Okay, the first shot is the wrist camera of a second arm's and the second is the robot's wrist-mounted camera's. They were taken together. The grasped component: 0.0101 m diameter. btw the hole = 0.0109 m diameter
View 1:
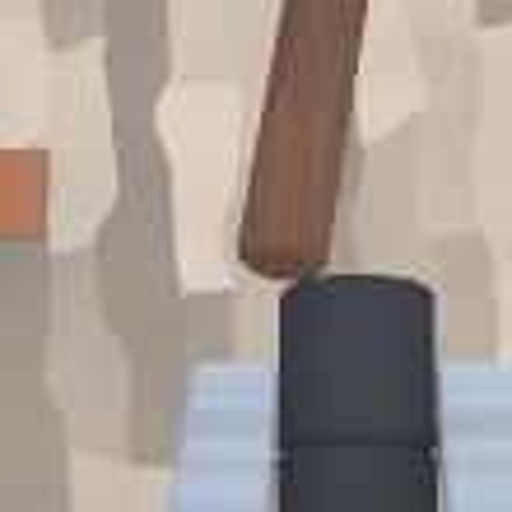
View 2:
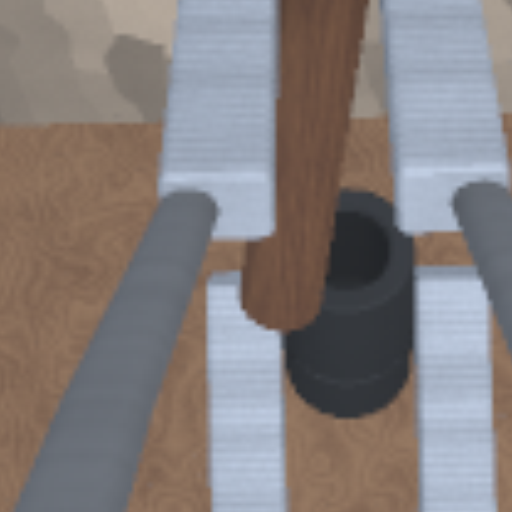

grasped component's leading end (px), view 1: [280, 265]
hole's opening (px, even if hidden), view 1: [357, 293]
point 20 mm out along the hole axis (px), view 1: [357, 128]
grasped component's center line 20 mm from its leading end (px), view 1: [307, 110]
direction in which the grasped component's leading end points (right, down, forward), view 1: [-0.13, 0.87, -0.48]
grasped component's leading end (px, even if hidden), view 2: [279, 302]
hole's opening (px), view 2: [346, 246]
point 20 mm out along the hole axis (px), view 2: [344, 154]
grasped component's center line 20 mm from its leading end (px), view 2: [295, 186]
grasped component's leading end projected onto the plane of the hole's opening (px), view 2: [279, 307]
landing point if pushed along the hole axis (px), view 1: [280, 274]

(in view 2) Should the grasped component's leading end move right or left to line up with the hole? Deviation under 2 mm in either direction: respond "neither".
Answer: right

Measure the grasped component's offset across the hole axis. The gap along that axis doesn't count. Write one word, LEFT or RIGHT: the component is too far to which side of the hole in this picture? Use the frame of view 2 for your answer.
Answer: LEFT

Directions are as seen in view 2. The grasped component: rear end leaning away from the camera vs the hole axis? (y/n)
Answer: yes

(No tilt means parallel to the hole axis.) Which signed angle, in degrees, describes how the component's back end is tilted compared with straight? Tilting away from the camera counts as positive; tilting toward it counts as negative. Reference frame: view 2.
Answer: +10°

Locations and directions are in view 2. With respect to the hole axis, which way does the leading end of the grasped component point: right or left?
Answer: left

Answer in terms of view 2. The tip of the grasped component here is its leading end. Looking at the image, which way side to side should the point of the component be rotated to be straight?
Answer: Right

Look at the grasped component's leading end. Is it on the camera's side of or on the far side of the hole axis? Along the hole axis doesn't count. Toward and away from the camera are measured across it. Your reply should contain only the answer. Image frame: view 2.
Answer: camera's side

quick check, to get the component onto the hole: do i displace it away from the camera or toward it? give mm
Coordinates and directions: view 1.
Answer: away from the camera, 7.8 mm

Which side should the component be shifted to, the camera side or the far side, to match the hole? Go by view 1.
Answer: The far side, 7.8 mm.

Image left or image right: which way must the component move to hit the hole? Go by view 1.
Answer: Image right
